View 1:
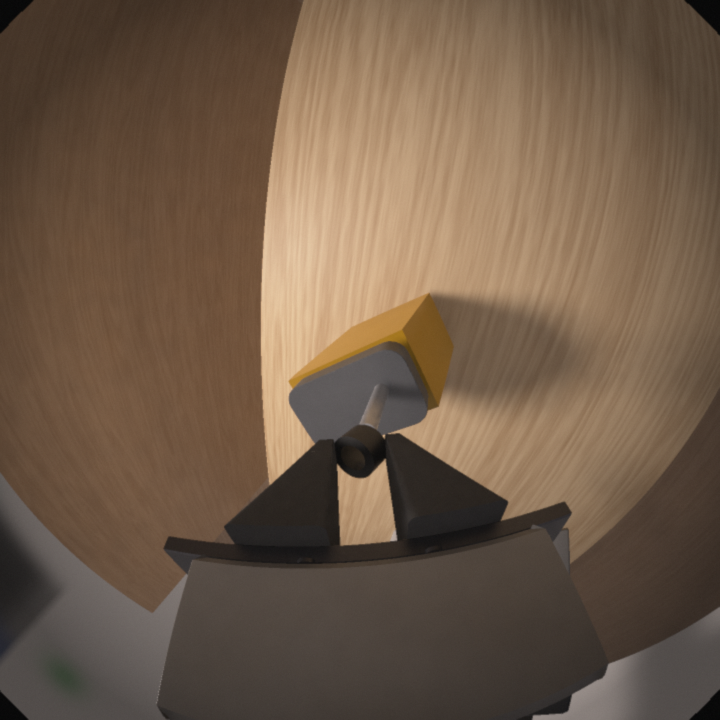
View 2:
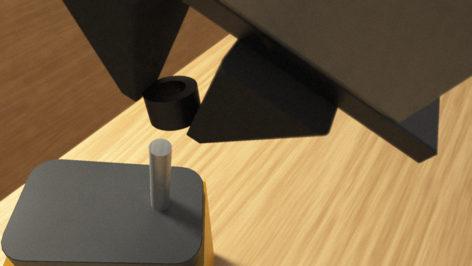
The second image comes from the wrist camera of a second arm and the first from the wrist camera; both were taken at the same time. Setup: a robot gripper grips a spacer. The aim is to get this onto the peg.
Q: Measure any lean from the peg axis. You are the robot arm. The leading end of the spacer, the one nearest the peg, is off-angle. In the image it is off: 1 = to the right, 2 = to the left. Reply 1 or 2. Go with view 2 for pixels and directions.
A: 1

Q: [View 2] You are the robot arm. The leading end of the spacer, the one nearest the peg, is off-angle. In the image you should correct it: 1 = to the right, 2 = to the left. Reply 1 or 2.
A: 2

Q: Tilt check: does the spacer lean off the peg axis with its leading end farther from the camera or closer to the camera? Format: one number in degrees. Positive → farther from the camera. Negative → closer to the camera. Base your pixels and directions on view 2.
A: -14

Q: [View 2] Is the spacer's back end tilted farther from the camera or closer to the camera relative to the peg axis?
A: farther

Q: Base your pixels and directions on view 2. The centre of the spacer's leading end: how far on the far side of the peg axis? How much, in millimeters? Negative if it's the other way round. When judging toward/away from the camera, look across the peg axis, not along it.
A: 1.9

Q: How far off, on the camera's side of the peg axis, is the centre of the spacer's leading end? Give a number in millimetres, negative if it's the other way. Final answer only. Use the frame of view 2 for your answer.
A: -1.9
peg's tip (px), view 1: (366, 431)
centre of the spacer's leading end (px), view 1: (367, 444)
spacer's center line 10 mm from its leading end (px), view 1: (355, 455)
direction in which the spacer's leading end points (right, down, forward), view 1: [0.52, -0.25, 0.81]
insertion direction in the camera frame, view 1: [0.23, -0.36, 0.90]
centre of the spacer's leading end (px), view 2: (176, 116)
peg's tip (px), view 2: (160, 147)
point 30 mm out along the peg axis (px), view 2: (160, 92)
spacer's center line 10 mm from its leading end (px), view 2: (171, 93)
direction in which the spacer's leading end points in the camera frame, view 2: [0.09, 0.80, 0.59]
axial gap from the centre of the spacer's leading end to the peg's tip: 16.7 mm
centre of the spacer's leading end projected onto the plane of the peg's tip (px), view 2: (175, 144)
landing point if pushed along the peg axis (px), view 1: (374, 424)

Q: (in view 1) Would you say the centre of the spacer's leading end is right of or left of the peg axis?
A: right

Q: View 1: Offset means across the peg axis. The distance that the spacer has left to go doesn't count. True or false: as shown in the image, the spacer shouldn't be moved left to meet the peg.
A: False
